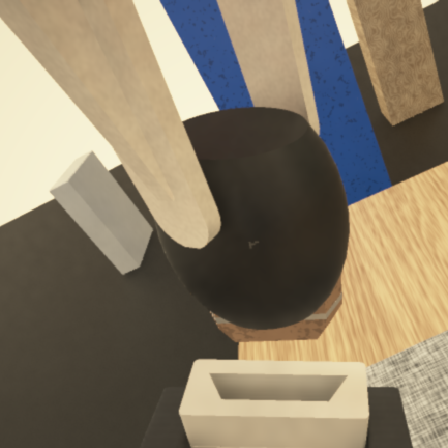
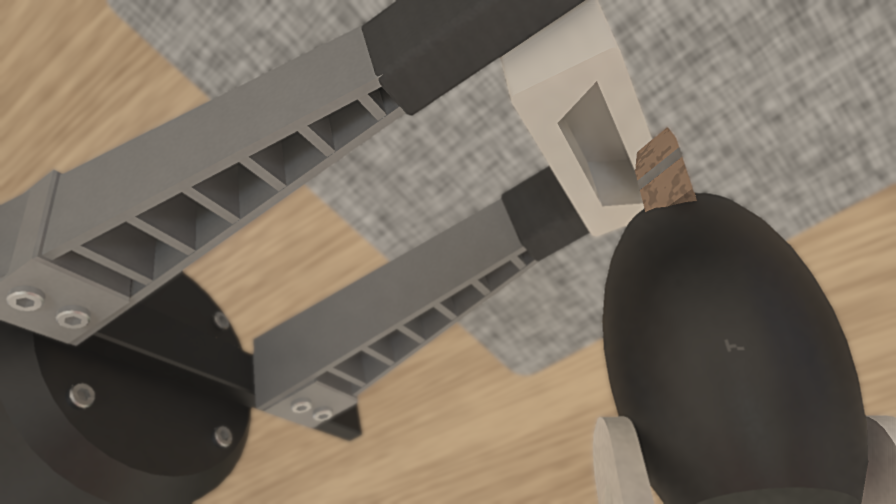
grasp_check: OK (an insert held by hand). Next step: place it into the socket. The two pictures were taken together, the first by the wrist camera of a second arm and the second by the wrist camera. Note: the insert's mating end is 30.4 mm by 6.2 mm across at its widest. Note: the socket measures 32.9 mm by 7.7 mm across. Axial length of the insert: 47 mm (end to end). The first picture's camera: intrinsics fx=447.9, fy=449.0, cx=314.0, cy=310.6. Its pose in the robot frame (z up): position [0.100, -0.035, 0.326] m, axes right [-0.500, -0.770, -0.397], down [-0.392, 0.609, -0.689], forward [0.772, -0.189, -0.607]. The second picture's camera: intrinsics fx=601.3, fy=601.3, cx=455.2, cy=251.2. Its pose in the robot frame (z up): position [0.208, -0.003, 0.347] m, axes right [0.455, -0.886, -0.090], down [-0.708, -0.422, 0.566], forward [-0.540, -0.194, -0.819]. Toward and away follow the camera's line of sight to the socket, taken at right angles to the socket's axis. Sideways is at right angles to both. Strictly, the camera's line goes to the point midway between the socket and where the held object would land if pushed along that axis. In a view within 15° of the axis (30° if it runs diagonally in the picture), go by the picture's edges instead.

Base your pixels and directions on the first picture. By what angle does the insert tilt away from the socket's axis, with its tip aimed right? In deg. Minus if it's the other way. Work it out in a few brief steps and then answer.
Tip at [277, 332]
30 mm back along its center line: [254, 223]
If it were straight, that would be at [267, 214]
The difference has a component of 13.8 px left
At about 5.52 px/mm, that's 13.8 / 5.52 = 2.5 mm
Its rear end leans asin(2.5 / 30) = 5° that way, so its tip points right
Final answer: +5

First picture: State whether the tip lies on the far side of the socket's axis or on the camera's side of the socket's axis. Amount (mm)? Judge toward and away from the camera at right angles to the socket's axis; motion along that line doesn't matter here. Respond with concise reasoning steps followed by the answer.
The first picture: tip at [277, 332], socket at [276, 387]
The second picture: tip at [669, 185], socket at [603, 159]
Let g be the gap along the axis, d the offset away from the first picture's camera, and s the offset to the right in the first picture
s ≈ 1.2 mm
In the first picture it looks 12.1 mm out along the axis: 0.64 g + 0.77 d - 0.01 s = 12.1
In the second picture it looks 7.2 mm out along the axis: 0.76 g - 0.14 d + 0.63 s = 7.2
Solving: g = 9.9 mm, d = 7.5 mm
Final answer: far side, 7.5 mm

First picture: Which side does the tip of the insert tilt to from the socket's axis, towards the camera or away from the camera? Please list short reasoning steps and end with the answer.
Tip at [277, 332]
30 mm back along its center line: [254, 223]
If it were straight, that would be at [267, 214]
The difference has a component of 6.5 px towards the camera
At about 2.74 px/mm, that's 6.5 / 2.74 = 2.4 mm
Its rear end leans asin(2.4 / 30) = 5° that way, so its tip points away from the camera
Final answer: away
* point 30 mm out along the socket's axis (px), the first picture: [266, 282]
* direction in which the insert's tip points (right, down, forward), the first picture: [0.08, 0.69, 0.72]
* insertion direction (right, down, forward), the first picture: [0.00, 0.75, 0.66]
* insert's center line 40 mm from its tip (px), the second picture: [746, 450]
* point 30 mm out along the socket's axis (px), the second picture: [660, 318]
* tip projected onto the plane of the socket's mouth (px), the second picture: [649, 139]
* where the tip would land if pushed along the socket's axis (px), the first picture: [279, 362]

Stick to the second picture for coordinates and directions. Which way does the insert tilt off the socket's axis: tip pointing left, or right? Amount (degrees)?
right, 5°

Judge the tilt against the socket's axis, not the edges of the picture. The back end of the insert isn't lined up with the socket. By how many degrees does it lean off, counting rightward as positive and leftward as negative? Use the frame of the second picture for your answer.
-5°
